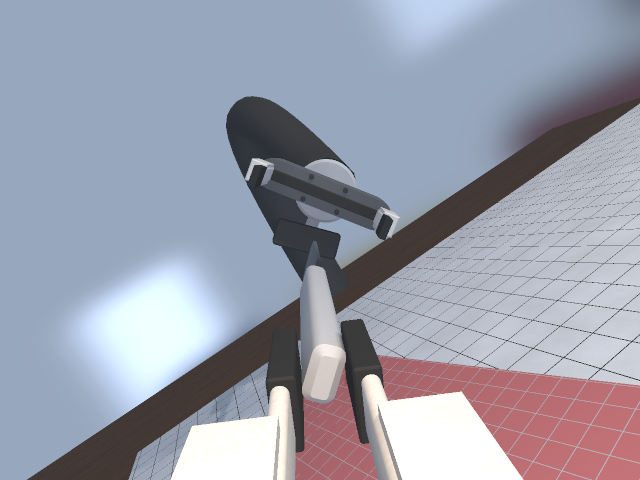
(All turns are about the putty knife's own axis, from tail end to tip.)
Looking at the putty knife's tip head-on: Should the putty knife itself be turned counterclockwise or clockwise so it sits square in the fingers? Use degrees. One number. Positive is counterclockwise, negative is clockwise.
-22
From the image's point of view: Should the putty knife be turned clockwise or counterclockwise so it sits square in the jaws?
counterclockwise
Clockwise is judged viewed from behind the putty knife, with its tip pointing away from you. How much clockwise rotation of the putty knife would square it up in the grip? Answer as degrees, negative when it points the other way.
-22
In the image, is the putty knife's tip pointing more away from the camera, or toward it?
away
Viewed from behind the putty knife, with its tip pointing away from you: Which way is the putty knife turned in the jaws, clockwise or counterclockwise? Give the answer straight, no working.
clockwise
